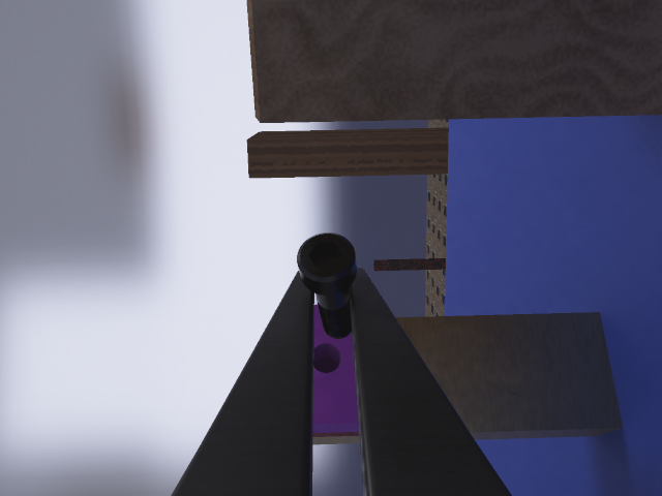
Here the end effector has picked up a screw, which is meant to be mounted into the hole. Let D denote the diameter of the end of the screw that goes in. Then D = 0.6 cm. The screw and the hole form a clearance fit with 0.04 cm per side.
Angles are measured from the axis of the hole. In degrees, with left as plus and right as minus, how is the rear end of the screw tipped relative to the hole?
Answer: +6°
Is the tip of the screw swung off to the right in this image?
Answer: Yes.
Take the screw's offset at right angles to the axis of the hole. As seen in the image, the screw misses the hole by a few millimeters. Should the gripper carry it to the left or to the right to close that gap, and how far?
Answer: To the left, 2.3 mm
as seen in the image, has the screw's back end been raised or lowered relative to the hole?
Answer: it's been raised.
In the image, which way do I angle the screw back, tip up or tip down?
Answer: Tip up
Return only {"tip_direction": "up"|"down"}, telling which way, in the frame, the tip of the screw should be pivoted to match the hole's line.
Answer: {"tip_direction": "up"}
